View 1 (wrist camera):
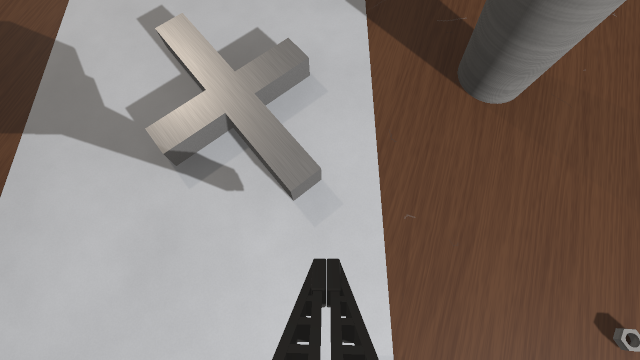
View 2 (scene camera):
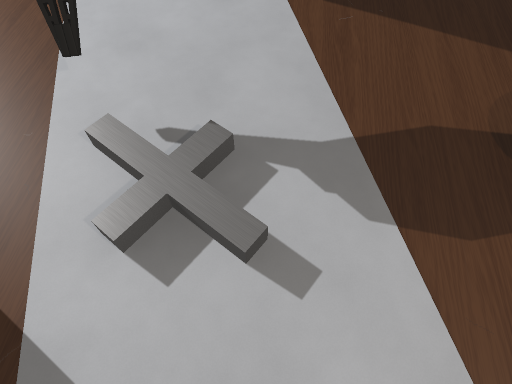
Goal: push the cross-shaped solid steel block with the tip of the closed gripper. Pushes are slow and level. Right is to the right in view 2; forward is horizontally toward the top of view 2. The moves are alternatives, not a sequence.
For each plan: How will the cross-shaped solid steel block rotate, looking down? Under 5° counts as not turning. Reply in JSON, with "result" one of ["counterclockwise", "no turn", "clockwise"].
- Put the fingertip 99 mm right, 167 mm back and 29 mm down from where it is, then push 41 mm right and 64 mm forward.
{"result": "counterclockwise"}
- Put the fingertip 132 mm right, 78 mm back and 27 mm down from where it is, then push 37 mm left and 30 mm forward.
{"result": "counterclockwise"}
